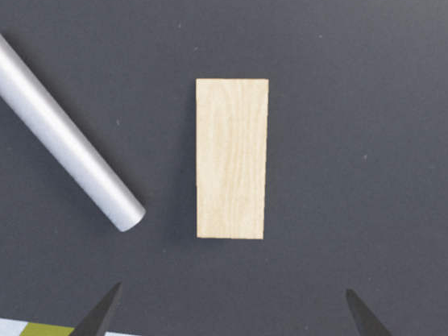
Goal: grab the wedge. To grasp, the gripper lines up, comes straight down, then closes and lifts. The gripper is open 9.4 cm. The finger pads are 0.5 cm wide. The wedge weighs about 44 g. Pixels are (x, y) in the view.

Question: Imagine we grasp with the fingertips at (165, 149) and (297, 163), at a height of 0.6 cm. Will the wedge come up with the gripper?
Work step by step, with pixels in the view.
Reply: Way in: clear.
The fingers overlap it by 0.9 cm from their tips.
Width at the pads: 4.6 cm
Once gripped, the pads press on it about 5° from head-on.
Weight: about 44 g
Center of mass: (230, 177), 1.5 cm horizontally from the middle of where it's gripped
The pads can hold that.
Answer: Yes
